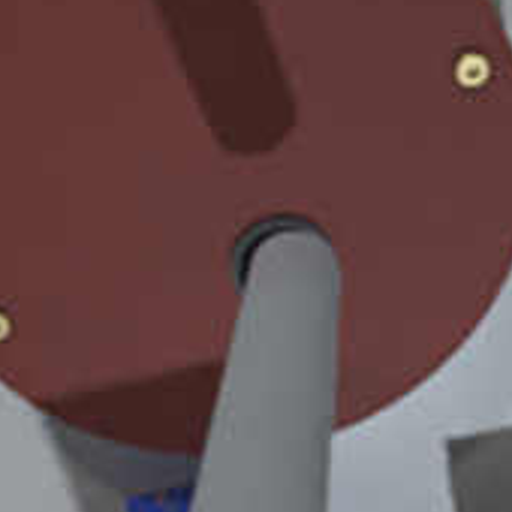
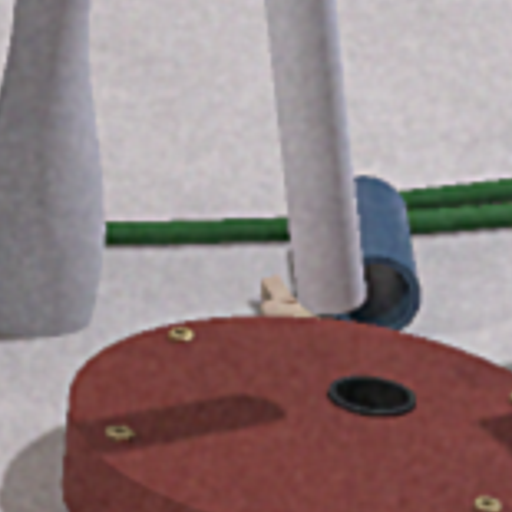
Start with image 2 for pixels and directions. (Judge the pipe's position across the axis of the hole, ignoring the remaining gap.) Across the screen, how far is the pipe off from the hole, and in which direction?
11 mm to the left
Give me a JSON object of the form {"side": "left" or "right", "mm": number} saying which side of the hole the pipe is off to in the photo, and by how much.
{"side": "left", "mm": 11}
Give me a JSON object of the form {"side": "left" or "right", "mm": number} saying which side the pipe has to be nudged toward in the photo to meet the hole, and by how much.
{"side": "right", "mm": 11}
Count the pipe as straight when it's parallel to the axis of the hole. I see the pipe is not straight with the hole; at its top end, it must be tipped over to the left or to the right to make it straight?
It must be tipped to the right.
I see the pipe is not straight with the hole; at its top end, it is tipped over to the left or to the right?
It is tipped to the left.
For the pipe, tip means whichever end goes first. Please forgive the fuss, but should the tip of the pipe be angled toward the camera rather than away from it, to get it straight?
Yes
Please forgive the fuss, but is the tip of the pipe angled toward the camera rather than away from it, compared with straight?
No
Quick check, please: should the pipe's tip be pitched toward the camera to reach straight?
Yes
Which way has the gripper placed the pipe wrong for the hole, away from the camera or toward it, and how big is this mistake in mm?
Toward the camera, 4 mm.
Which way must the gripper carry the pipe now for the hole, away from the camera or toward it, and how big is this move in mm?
Away from the camera, 4 mm.
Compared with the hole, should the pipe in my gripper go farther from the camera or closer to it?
It should go farther from the camera.
